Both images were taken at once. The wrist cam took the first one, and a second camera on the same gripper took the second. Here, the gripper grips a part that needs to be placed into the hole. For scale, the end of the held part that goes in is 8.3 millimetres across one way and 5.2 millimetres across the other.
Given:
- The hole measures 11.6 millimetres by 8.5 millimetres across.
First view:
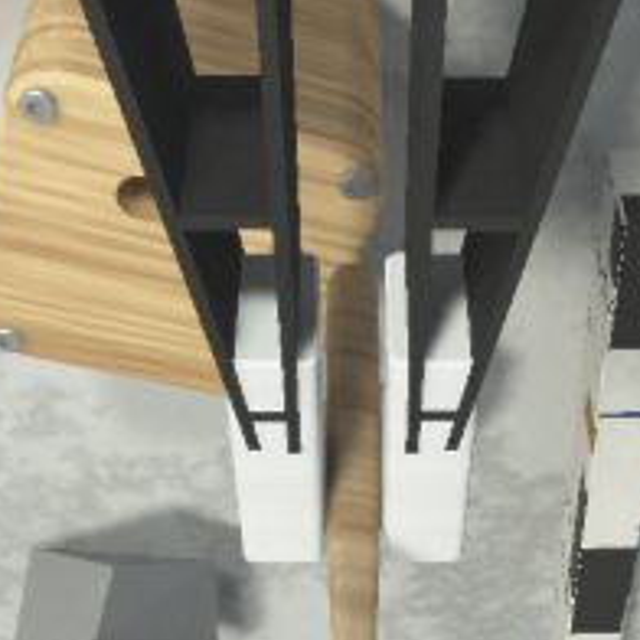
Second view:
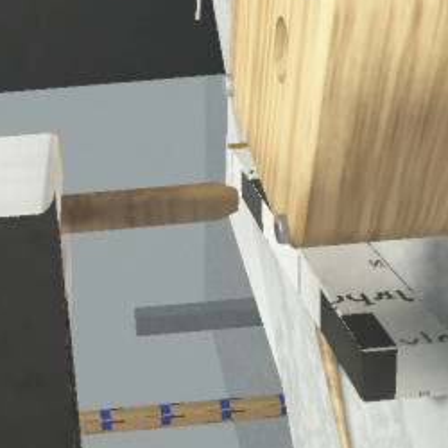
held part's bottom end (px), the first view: x=352, y=270
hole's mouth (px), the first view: x=153, y=200
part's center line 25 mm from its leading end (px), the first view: x=352, y=384
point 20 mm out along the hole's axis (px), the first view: x=140, y=287
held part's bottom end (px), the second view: x=237, y=199
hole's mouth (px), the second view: x=281, y=50
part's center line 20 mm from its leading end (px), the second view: x=134, y=208
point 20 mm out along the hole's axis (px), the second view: x=162, y=60
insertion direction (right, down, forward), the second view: [1.00, -0.08, 0.01]
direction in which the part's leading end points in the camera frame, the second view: [1.00, -0.08, 0.01]
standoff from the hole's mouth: 0.61 cm
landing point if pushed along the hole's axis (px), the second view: x=268, y=197
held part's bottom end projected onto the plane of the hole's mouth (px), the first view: x=352, y=245

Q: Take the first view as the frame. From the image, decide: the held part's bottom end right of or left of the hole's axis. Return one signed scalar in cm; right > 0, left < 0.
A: 3.17

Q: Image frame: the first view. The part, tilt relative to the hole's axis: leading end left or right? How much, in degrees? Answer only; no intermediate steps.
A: 0°

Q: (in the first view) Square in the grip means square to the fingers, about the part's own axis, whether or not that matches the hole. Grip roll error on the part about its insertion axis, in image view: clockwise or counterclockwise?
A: clockwise

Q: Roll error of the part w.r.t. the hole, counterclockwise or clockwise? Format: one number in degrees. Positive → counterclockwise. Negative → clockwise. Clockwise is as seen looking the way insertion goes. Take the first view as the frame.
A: 2

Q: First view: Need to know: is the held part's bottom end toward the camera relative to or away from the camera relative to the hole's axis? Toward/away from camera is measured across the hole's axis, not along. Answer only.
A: away

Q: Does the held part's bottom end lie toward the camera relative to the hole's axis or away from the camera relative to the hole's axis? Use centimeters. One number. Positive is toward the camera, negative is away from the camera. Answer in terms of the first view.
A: -0.52

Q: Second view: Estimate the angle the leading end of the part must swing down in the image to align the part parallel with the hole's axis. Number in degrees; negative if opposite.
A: 0

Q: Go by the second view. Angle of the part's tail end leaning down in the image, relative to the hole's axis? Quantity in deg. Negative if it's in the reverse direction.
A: 0
